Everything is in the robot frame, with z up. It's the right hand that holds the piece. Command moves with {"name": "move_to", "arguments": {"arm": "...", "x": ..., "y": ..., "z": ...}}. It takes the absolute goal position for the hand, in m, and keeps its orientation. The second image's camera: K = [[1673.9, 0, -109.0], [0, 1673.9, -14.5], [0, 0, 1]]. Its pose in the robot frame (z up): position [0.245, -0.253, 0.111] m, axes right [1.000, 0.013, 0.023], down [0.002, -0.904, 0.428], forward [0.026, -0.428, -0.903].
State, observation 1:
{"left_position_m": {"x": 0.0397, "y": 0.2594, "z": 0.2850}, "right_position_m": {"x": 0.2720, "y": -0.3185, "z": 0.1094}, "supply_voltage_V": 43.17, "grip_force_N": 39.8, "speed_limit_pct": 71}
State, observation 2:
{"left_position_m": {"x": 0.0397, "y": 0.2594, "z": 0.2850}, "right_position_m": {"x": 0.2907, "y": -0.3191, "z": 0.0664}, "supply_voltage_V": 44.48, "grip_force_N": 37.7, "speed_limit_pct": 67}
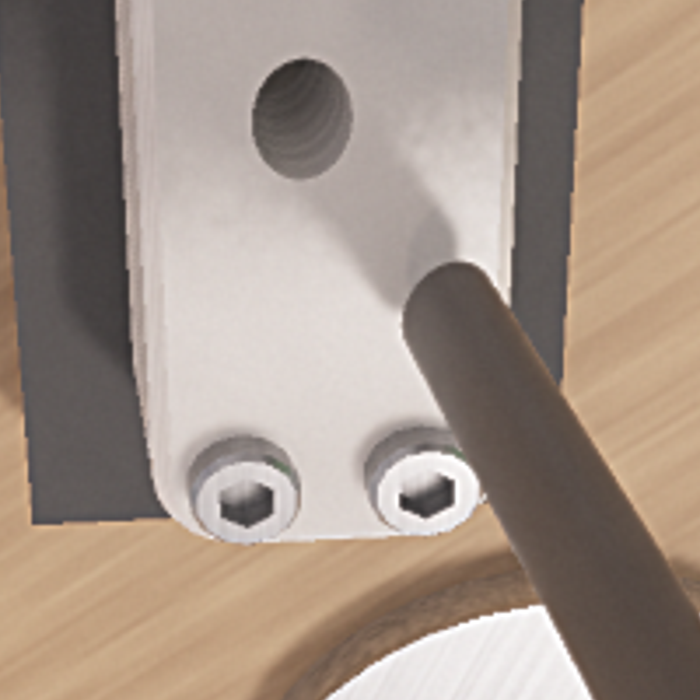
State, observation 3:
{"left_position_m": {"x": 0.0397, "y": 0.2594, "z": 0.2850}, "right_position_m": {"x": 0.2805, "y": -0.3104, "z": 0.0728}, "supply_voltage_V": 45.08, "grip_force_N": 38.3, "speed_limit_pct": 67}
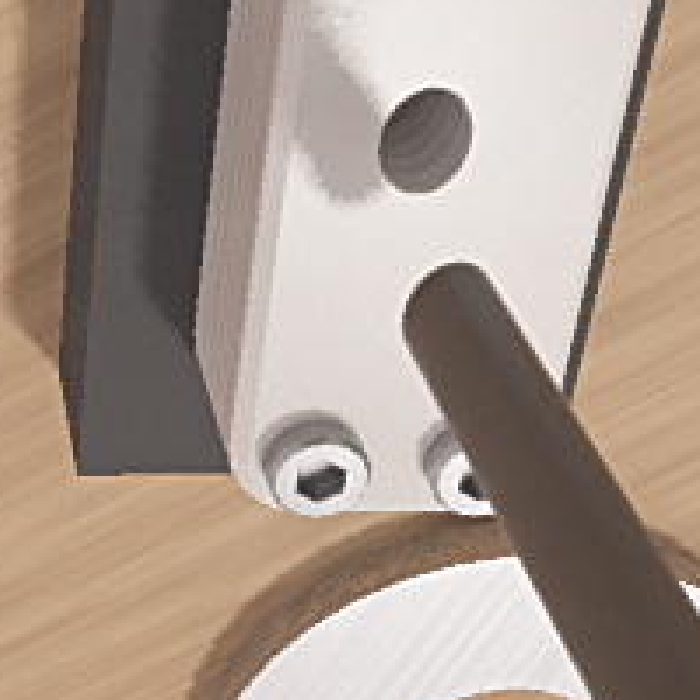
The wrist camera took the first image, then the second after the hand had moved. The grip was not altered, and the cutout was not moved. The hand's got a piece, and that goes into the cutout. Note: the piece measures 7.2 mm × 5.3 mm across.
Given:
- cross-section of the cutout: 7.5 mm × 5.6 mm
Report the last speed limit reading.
67%
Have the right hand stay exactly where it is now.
{"name": "move_to", "arguments": {"arm": "right", "x": 0.2805, "y": -0.3104, "z": 0.0728}}
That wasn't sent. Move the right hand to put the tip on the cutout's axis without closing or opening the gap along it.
{"name": "move_to", "arguments": {"arm": "right", "x": 0.2813, "y": -0.3047, "z": 0.0728}}
